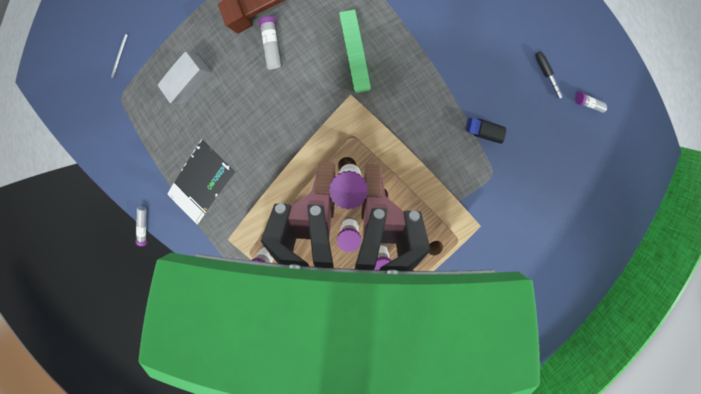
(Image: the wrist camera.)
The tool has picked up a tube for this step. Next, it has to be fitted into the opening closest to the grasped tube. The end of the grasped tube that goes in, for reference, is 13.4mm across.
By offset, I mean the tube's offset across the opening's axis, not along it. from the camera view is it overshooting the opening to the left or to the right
to the right
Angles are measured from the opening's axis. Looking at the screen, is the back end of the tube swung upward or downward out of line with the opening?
upward
